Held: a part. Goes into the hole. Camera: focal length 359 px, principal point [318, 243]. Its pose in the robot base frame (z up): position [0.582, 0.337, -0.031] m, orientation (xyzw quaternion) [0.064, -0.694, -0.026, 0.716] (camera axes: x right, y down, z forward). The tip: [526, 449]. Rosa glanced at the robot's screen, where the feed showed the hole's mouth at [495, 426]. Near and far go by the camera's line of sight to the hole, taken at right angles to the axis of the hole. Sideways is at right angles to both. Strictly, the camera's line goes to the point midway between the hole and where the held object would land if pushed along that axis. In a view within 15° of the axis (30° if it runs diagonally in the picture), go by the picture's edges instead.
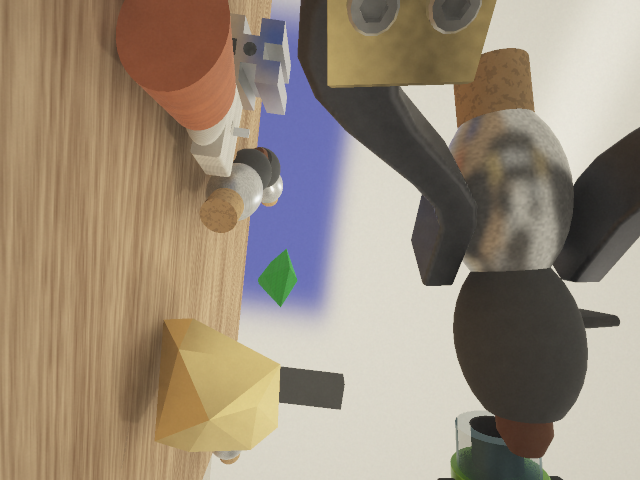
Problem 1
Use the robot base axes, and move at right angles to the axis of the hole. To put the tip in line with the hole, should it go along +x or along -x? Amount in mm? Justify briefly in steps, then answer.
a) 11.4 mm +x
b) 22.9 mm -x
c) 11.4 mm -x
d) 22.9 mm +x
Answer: Move right ≈ -5.7 mm, along [0.48, -0.13, 0.87]
Move farther from the camera ≈ 9.9 mm, along [-0.88, -0.07, 0.48]
x: -5.7 × 0.48 + 9.9 × -0.88 = -11.4 mm
Final answer: c
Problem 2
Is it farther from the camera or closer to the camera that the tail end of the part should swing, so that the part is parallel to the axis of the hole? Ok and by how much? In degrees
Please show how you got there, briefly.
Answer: Tip at [526, 449]
50 mm back along its center line: [503, 210]
If it were straight, that would be at [513, 210]
The difference has a component of 0.7 px closer to the camera
At about 0.55 px/mm, that's 0.7 / 0.55 = 1.3 mm
Its tail end leans asin(1.3 / 50) = 1° that way, so its tip points farther from the camera
Final answer: 1 degree farther
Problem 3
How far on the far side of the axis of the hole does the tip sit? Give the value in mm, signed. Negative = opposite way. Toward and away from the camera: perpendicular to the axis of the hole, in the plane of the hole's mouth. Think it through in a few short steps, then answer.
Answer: Tip at [526, 449], hole at [495, 426]
Gap along the axis ≈ 0.3 mm
Pushed straight in, it lands at [526, 451]
Its miss has a component of 19.9 px closer to the camera
Scale that way ≈ 2.02 px/mm
Offset = 19.9 / 2.02 = 9.9 mm
Final answer: -9.9
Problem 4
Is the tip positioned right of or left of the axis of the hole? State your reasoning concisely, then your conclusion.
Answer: Tip at [526, 449], hole at [495, 426]
Gap along the axis ≈ 0.3 mm
Pushed straight in, it lands at [526, 451]
Its miss has a component of 29.6 px right
Scale that way ≈ 5.16 px/mm
Offset = 29.6 / 5.16 = 5.7 mm
Final answer: right
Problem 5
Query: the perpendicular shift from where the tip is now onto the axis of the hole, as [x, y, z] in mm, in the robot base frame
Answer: [-11.4, 0.0, -0.2]
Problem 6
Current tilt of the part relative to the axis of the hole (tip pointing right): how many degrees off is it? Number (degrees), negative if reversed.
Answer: 2
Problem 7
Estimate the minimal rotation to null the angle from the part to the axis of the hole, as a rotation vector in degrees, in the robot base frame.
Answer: [-3, 0, 0]
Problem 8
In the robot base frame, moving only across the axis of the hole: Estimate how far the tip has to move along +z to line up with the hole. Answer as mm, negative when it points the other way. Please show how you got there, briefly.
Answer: Move right ≈ -5.7 mm, along [0.48, -0.13, 0.87]
Move farther from the camera ≈ 9.9 mm, along [-0.88, -0.07, 0.48]
z: -5.7 × 0.87 + 9.9 × 0.48 = -0.2 mm
Final answer: -0.2
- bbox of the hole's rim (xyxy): [470, 416, 522, 437]
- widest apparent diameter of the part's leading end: 37 px
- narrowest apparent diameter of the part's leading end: 15 px
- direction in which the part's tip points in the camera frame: [0.07, 1.00, -0.05]
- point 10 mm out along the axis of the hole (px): [493, 383]
